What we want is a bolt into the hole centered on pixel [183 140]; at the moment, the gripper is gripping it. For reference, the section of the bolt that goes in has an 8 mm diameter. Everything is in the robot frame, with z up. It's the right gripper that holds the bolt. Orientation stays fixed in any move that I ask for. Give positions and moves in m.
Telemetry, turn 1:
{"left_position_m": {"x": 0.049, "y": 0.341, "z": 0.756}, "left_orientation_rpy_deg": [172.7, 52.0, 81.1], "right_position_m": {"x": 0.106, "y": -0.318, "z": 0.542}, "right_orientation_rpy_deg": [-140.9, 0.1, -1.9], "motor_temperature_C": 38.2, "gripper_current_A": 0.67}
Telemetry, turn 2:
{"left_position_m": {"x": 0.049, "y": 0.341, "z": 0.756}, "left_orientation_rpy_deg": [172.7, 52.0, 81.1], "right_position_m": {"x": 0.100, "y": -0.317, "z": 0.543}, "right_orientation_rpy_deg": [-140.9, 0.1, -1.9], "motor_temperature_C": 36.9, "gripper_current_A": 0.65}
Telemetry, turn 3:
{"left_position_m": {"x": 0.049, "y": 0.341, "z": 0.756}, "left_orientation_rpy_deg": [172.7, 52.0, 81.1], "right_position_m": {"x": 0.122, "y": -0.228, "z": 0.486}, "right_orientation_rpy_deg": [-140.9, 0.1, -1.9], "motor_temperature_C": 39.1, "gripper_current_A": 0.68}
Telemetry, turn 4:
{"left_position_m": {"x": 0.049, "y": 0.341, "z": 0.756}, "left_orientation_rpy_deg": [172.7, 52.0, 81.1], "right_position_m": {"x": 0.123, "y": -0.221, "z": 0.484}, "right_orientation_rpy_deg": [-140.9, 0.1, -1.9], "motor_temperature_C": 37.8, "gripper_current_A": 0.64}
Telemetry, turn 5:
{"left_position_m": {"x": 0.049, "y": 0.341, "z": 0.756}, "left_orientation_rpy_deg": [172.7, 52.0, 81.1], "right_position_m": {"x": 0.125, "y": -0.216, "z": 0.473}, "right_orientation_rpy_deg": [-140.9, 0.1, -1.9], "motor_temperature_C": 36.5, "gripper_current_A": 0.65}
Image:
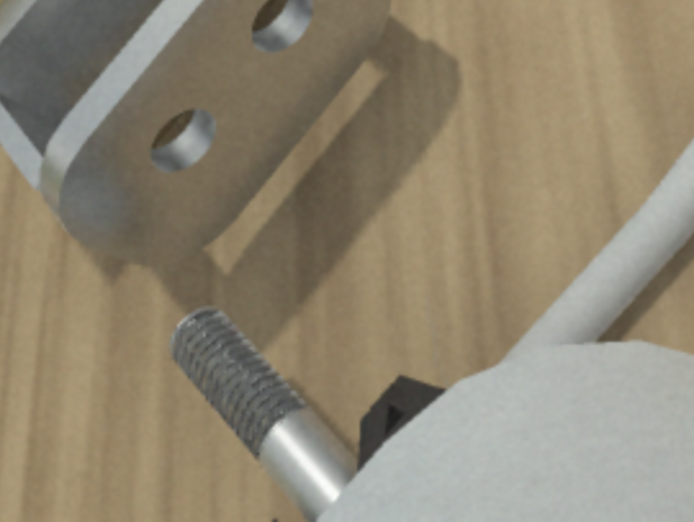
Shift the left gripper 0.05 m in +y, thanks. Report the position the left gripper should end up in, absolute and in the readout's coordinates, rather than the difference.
{"x": 0.049, "y": 0.391, "z": 0.756}
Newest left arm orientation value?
[172.7, 52.0, 81.1]
